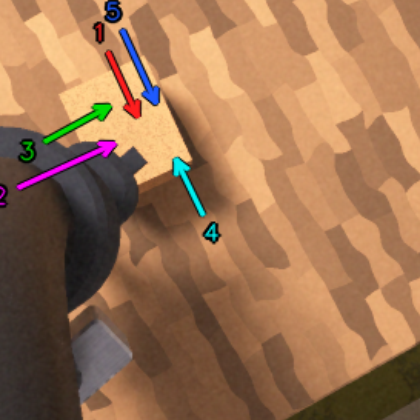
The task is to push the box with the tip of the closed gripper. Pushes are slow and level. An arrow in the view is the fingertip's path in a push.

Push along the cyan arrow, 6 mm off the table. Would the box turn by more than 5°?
Yes.
